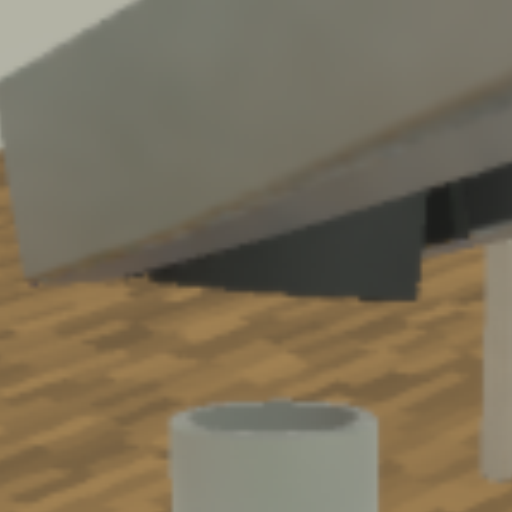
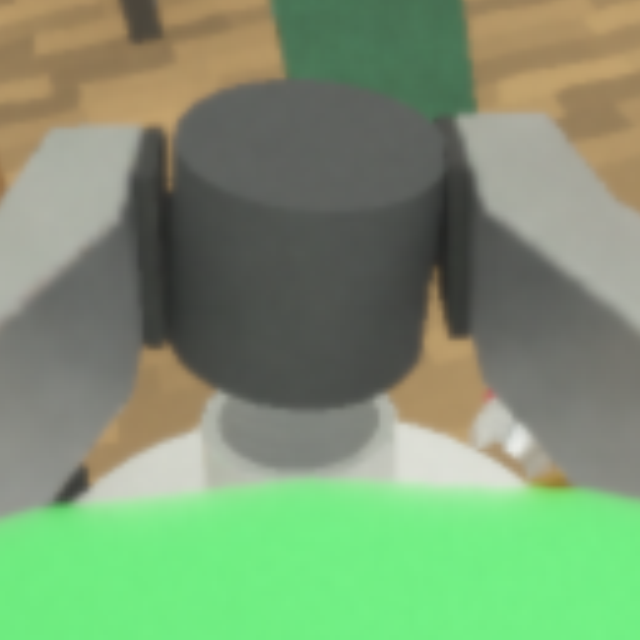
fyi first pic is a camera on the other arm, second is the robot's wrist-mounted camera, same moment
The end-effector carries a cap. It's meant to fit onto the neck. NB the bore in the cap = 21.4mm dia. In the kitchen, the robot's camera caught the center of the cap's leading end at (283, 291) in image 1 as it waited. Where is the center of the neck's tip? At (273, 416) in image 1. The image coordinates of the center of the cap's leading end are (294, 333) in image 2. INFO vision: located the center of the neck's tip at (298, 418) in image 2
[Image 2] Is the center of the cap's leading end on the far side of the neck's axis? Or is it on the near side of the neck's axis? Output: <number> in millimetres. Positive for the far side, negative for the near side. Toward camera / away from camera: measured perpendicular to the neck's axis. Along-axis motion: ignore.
-2
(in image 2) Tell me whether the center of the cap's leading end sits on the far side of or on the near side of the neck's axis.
Near side
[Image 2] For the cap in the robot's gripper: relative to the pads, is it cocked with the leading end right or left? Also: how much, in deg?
Left, 5.9 degrees
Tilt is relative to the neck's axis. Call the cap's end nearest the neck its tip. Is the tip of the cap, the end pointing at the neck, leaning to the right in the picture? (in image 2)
No
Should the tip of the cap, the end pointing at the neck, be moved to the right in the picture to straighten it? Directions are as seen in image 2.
Yes
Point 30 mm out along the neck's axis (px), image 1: (268, 78)
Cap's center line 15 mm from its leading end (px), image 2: (306, 199)
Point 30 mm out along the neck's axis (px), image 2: (289, 159)
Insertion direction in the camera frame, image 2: [0.02, 0.86, 0.51]
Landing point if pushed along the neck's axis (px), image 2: (298, 429)
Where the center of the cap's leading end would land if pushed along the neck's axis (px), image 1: (285, 419)
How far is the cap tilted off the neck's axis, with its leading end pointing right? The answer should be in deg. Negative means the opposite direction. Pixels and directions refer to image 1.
-4.6
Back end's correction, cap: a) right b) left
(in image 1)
b
